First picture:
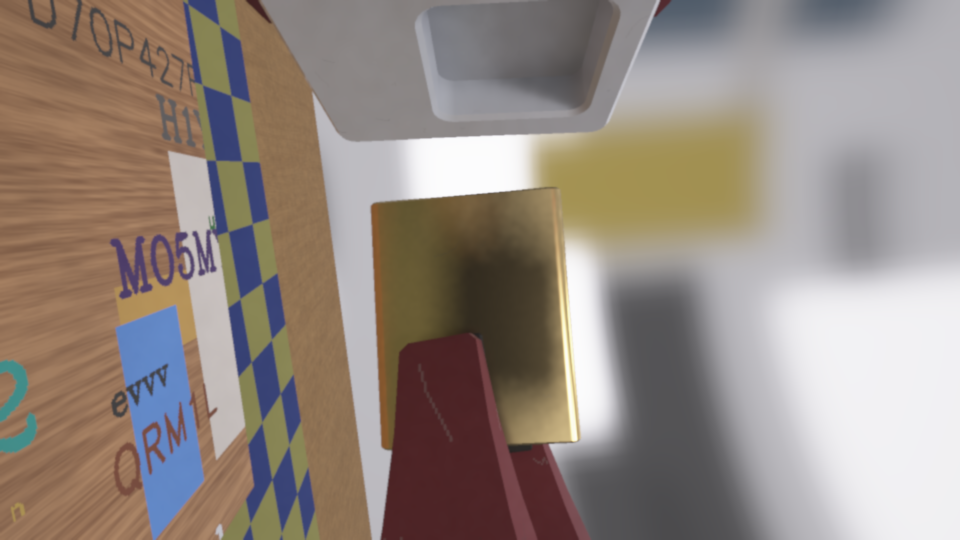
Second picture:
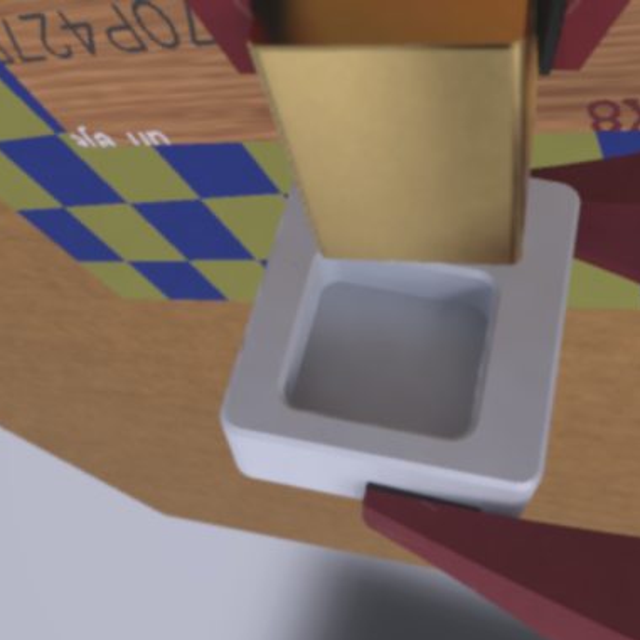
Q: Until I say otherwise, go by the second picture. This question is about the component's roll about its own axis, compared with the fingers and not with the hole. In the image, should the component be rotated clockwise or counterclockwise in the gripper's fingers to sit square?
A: counterclockwise

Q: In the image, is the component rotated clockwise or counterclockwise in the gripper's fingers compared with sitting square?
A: clockwise

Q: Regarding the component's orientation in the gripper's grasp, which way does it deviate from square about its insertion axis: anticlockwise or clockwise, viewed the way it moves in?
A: Clockwise

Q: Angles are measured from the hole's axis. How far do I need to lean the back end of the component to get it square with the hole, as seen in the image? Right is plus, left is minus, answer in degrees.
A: 9°

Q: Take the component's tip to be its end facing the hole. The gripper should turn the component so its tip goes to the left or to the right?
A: So the tip goes to the left.

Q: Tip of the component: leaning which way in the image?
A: Right

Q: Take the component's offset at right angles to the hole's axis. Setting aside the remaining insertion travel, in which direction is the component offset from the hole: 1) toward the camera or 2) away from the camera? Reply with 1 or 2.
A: 2

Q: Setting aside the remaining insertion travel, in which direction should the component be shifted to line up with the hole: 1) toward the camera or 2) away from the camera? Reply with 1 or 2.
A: 1

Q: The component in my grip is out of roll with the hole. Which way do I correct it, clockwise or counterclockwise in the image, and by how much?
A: Clockwise, by 3°.

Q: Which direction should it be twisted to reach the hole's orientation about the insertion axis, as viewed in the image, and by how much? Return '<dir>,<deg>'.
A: clockwise,3

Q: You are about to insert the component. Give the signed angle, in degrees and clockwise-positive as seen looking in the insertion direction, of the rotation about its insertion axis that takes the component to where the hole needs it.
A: +3°

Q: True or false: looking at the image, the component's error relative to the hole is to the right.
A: True

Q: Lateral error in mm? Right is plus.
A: 3 mm

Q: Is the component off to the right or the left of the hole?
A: It's off to the right.
